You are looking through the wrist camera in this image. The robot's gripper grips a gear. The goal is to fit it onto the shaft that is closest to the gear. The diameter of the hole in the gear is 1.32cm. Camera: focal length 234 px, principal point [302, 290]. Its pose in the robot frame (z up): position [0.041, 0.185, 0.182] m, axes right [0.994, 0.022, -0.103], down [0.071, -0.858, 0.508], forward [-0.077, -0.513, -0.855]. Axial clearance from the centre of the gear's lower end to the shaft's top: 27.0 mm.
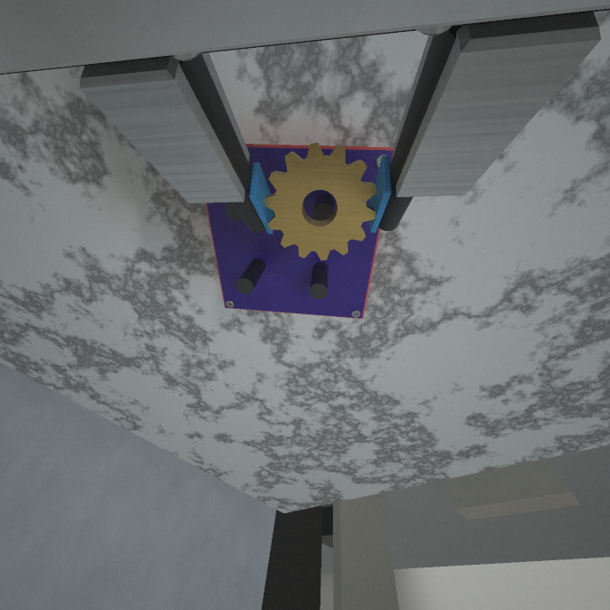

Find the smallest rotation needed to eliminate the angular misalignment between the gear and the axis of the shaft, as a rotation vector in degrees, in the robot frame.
[-1, -1, 0]

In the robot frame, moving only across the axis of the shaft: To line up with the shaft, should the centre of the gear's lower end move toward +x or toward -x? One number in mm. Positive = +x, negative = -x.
+1.3

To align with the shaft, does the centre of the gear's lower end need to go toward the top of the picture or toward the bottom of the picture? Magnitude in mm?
down, 10.2 mm

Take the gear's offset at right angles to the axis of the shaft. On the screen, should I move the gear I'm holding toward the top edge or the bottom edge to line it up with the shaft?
bottom

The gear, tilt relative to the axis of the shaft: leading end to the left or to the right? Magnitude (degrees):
left, 1°

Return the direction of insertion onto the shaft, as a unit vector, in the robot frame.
[0.00, 0.00, -1.00]

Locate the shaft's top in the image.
[323, 214]

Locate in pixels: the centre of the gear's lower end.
[320, 204]

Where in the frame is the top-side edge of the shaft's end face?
[323, 203]

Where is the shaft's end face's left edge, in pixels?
[312, 214]

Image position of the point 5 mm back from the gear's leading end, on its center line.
[319, 207]

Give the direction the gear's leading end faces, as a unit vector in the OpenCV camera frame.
[0.09, -0.53, 0.84]

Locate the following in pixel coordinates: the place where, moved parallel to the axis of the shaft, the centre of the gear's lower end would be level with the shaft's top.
[322, 193]

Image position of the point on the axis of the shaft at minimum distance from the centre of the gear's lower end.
[321, 229]
